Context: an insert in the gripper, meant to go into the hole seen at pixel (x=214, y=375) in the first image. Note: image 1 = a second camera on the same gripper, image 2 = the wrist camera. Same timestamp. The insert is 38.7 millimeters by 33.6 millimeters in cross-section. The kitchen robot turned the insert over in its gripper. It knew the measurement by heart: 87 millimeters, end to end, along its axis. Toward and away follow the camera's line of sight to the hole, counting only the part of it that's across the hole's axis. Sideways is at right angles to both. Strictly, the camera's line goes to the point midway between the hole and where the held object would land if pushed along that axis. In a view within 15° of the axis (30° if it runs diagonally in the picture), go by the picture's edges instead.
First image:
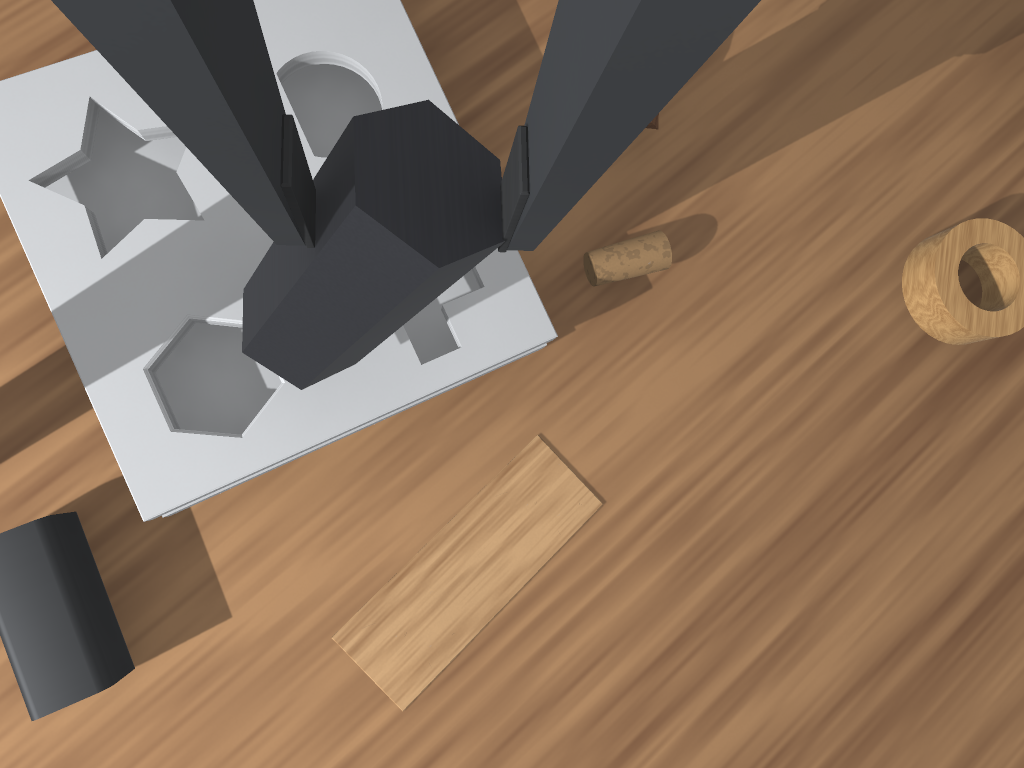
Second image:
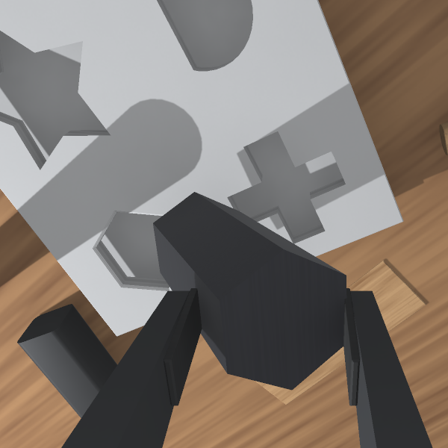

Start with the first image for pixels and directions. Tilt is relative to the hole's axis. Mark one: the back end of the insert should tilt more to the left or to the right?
left
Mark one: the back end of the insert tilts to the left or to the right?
right
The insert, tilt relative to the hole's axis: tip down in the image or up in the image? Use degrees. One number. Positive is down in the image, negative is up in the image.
11
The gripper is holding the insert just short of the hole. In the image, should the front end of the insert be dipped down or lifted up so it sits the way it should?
up
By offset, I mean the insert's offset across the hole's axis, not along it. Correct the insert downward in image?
Yes
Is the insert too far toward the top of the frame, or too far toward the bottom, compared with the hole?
Too far toward the top
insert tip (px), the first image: x=301, y=327
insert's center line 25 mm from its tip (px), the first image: x=329, y=296
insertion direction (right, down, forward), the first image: [-0.15, 0.11, 0.98]
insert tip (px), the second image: x=200, y=241
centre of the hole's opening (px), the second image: x=143, y=252
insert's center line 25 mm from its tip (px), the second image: x=218, y=258
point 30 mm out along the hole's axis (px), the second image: x=123, y=289
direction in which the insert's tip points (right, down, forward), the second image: [-0.42, -0.31, 0.85]
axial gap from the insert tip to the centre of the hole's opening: 1.5 cm
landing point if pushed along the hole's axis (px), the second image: x=205, y=225
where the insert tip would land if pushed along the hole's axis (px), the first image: x=307, y=336
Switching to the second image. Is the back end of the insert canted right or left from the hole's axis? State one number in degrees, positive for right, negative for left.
16
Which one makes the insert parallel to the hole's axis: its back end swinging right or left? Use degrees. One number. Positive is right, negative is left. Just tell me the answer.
-16
